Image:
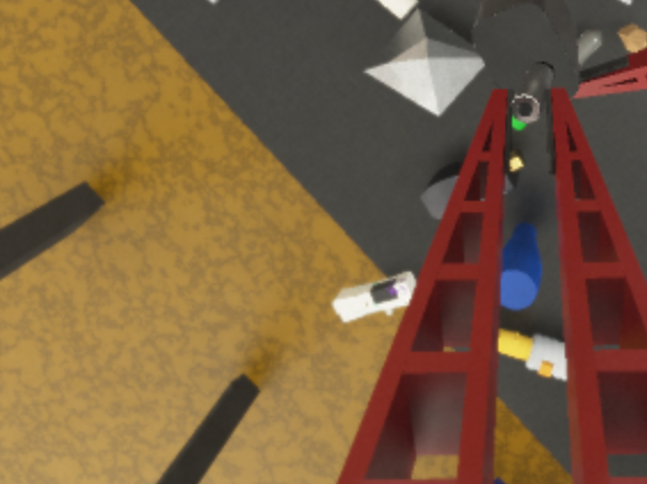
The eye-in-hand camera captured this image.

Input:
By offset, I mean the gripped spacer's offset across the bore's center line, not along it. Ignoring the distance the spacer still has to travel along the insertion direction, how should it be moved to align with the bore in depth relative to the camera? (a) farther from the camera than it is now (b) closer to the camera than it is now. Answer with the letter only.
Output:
a

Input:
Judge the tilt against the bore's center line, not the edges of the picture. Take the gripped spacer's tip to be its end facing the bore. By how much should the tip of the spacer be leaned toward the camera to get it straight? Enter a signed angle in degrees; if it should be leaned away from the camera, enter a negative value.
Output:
7°

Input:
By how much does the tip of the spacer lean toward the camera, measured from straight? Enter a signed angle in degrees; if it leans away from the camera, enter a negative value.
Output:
-7°

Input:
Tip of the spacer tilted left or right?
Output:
Right

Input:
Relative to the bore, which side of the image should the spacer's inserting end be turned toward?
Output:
Left
